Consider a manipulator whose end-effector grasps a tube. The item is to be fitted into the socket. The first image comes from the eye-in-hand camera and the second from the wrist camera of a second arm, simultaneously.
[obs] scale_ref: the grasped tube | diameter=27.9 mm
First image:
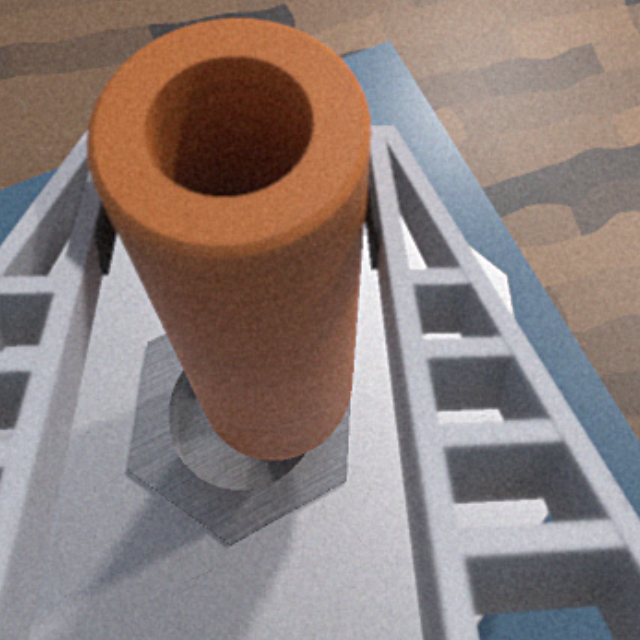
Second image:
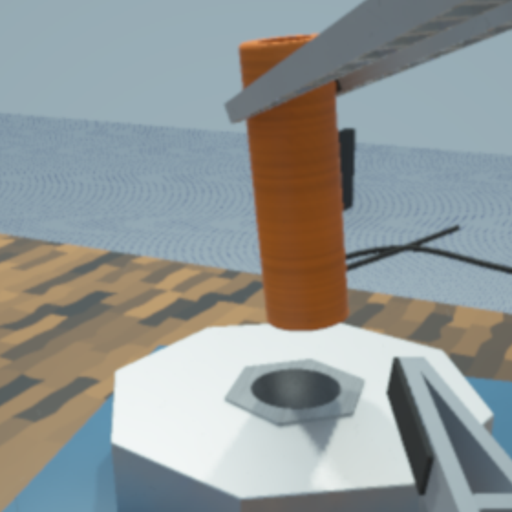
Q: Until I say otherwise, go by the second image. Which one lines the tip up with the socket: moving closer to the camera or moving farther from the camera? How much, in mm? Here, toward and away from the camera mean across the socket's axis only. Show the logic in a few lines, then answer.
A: Tip at (307, 315), socket at (295, 387)
Gap along the axis ≈ 24.6 mm
Pushed straight in, it lands at (306, 381)
Its miss has a component of 6.9 px farther from the camera
Scale that way ≈ 1.29 px/mm
Offset = 6.9 / 1.29 = 5.3 mm
Answer: 5.3 mm closer
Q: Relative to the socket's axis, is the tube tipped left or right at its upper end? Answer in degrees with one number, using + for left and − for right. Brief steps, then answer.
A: Tip at (307, 315)
50 mm back along its center line: (295, 167)
If it were straight, that would be at (310, 167)
The difference has a component of 14.5 px left
At about 3.2 px/mm, that's 14.5 / 3.2 = 4.5 mm
Its upper end leans asin(4.5 / 50) = 5° that way, so its tip points right
Answer: +5
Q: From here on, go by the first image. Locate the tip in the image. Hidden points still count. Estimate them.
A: (277, 380)
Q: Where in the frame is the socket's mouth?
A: (244, 408)
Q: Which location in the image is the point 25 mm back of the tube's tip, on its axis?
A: (268, 335)
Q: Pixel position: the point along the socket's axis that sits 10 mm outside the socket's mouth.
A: (243, 399)
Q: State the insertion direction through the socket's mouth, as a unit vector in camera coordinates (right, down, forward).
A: [-0.11, 0.49, 0.87]
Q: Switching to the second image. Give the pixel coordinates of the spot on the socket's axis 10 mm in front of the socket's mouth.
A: (296, 361)
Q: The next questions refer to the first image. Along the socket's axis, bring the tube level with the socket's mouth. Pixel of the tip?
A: (276, 406)
